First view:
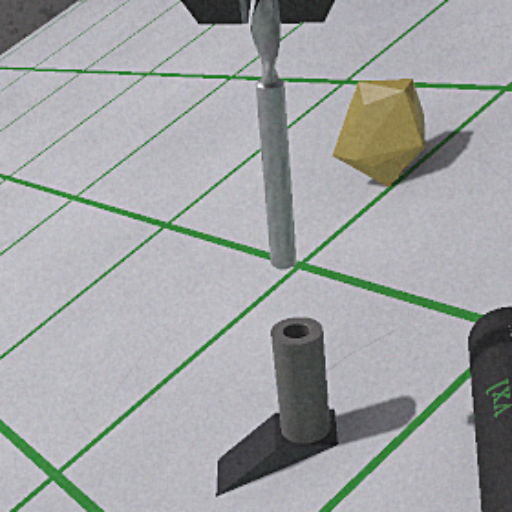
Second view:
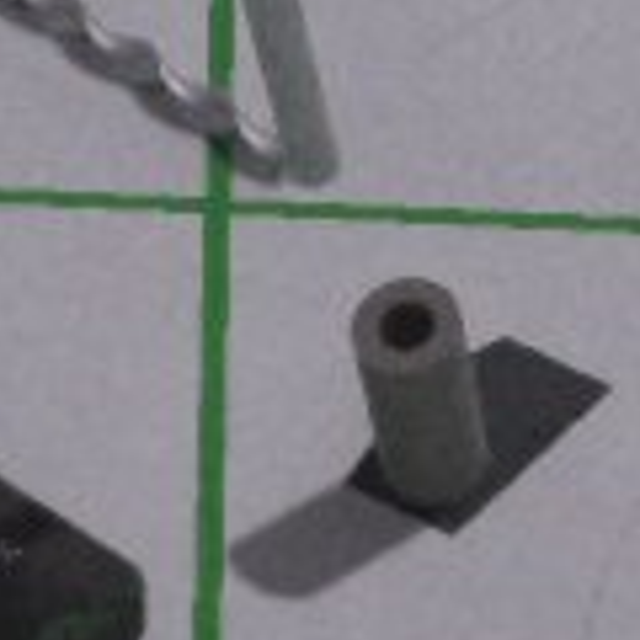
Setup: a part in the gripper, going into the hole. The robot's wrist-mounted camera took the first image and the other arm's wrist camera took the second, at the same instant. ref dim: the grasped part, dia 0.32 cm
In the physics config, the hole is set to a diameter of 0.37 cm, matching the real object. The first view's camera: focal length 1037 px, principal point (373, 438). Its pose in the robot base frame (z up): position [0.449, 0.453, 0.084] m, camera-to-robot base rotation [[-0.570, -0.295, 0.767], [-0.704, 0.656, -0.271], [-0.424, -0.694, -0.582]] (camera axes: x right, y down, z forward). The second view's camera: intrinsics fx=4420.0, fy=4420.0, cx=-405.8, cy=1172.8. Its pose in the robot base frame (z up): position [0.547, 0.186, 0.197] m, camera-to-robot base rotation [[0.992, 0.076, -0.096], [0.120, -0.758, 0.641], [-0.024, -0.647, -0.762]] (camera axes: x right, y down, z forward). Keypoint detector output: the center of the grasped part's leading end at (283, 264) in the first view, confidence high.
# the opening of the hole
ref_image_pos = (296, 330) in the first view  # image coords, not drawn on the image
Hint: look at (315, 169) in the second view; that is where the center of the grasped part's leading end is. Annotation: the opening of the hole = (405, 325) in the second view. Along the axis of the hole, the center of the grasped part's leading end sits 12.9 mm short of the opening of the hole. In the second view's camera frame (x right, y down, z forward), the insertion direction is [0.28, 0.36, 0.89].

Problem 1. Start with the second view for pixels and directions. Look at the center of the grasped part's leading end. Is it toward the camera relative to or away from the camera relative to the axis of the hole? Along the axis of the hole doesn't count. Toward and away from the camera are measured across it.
Away

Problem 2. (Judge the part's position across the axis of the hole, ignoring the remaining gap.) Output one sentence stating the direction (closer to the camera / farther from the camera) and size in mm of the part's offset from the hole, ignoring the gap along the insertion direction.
The part is 4 mm farther from the camera.

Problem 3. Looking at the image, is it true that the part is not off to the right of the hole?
Yes

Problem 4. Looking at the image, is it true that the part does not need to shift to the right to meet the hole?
No

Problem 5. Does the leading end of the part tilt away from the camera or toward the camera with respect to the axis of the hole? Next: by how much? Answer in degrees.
1° away
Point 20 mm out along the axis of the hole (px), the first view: (284, 192)
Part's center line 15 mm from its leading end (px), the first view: (274, 147)
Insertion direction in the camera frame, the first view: [0.03, 0.79, 0.61]
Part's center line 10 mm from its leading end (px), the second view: (290, 76)
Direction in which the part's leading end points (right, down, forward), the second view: [0.29, 0.35, 0.89]
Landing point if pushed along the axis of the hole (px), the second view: (342, 283)
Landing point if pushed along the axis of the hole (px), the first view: (292, 352)
